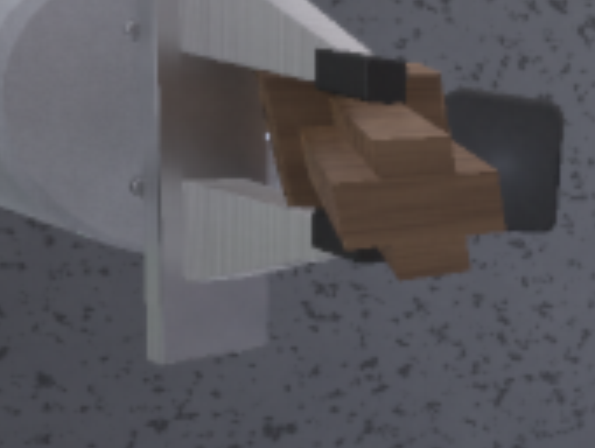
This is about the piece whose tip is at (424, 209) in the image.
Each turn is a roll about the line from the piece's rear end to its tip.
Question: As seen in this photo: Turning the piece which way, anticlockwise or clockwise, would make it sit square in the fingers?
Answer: clockwise
